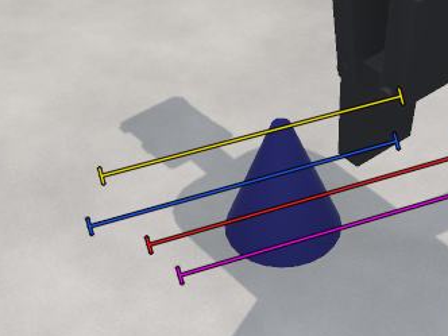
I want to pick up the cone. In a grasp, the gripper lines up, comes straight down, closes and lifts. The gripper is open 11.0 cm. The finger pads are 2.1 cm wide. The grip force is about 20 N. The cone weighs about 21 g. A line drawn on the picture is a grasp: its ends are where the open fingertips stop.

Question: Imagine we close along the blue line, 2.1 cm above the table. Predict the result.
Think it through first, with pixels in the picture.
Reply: Open fingertips: (89, 226) and (396, 141)
Way in: clear.
The fingers overlap it by 2.5 cm from their tips.
Width at the pads: 2.4 cm
Once gripped, the pads press on it about 20° from head-on.
Weight: about 21 g
Center of mass: (282, 197), 0.2 cm horizontally from the middle of where it's gripped
The pads can hold that.
Answer: It's held firmly, and lifts cleanly.
